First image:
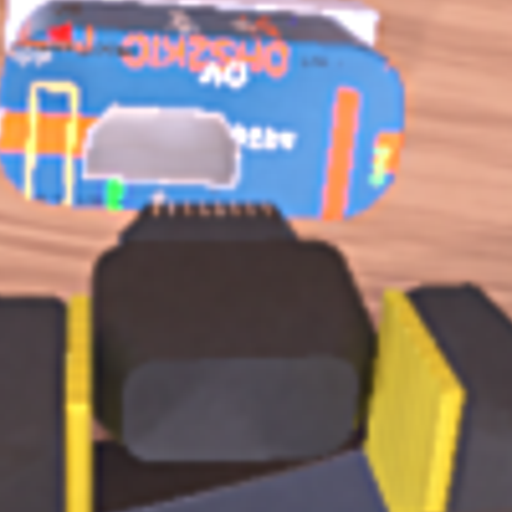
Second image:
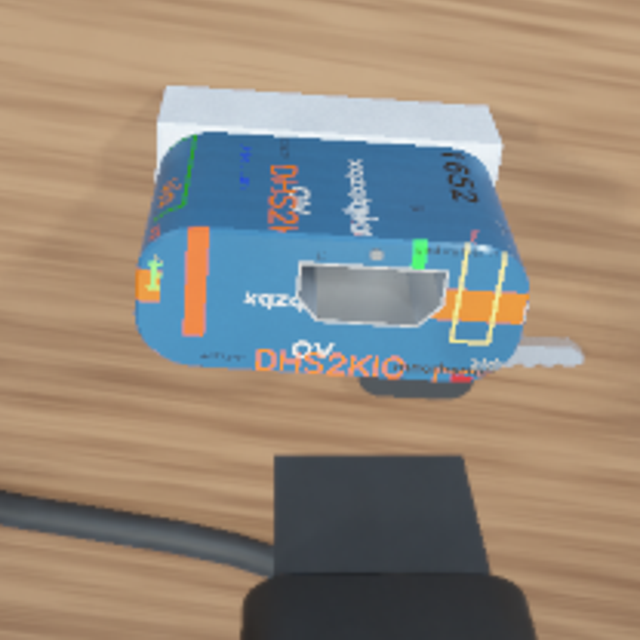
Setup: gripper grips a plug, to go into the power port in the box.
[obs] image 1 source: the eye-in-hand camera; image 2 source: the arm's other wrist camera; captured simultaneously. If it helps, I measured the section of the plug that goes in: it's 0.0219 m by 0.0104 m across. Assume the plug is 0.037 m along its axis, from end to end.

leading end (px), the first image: [208, 240]
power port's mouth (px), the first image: [163, 146]
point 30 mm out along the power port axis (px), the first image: [178, 219]
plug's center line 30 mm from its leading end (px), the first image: [233, 371]
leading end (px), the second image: [366, 487]
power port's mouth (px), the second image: [370, 295]
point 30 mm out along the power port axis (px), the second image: [394, 485]
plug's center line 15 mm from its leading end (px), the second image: [382, 626]
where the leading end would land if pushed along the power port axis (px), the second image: [348, 284]
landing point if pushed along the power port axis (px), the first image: [186, 159]
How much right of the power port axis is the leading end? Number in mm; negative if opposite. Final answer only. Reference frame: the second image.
-3
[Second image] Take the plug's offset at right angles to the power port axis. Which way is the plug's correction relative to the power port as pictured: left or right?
Right
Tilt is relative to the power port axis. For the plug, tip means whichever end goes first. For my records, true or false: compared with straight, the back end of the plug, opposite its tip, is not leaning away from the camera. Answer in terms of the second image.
True
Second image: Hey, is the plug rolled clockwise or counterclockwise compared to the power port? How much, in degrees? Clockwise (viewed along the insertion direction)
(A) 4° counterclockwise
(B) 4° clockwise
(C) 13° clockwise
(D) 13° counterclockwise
A
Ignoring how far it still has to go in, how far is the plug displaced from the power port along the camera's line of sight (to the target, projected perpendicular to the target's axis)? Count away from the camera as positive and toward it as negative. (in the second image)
-3 mm
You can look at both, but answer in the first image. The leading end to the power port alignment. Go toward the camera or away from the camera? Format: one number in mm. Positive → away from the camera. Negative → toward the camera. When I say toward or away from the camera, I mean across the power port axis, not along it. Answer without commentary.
-3
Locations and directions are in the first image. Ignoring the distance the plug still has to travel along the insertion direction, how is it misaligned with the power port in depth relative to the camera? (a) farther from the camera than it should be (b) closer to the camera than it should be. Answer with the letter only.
a
